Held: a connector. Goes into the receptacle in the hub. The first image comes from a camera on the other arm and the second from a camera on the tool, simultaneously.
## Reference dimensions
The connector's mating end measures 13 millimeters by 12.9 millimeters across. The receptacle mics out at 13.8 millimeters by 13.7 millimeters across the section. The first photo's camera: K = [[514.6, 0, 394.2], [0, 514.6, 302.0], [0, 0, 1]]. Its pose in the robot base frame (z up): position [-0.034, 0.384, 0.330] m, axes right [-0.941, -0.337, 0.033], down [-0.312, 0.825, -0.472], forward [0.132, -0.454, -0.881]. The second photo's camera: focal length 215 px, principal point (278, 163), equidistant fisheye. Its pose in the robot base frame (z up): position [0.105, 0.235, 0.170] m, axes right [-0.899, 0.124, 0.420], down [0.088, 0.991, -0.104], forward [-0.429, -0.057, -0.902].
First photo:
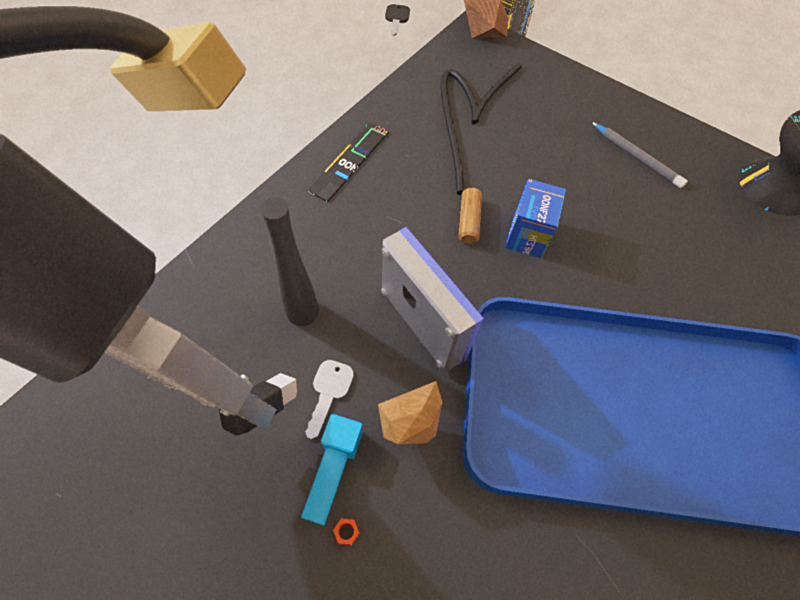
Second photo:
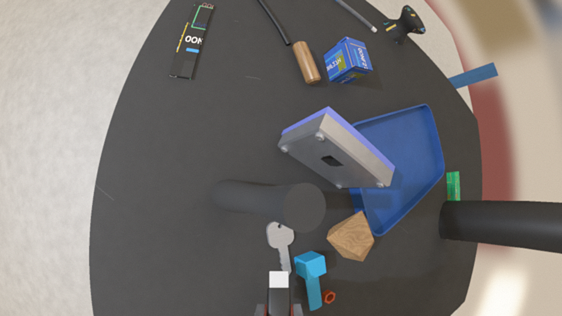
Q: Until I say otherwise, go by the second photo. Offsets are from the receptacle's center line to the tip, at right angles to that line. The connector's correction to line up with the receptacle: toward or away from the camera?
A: Toward
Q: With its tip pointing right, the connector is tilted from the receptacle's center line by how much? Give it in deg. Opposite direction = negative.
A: -25
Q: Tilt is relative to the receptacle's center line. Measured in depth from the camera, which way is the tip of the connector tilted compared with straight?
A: Away from the camera
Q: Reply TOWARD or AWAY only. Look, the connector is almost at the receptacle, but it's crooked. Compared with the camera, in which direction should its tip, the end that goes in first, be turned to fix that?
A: TOWARD
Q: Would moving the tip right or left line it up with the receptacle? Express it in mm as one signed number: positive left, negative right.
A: -1.8
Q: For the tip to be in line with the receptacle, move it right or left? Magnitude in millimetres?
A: right, 1.8 mm
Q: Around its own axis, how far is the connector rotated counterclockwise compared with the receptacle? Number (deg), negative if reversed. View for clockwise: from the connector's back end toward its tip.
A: +32
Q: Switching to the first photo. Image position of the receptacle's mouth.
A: (409, 297)
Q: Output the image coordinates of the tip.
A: (289, 385)
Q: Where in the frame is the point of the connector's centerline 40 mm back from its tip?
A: (235, 417)
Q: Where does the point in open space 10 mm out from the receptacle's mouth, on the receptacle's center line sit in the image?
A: (396, 305)
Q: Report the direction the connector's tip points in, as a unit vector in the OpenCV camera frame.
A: [0.57, -0.31, 0.76]
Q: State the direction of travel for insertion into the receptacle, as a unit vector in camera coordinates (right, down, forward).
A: [0.82, -0.49, 0.29]
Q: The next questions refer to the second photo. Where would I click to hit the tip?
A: (278, 272)
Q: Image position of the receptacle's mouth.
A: (331, 161)
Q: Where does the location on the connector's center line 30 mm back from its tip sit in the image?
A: (278, 312)
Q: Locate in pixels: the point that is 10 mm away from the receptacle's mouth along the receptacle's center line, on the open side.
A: (326, 173)
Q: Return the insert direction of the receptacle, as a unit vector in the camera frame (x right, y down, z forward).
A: [0.42, -0.86, 0.30]
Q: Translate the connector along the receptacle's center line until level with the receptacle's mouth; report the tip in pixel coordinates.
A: (326, 165)
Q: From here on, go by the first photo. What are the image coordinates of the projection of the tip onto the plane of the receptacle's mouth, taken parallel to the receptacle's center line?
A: (412, 311)
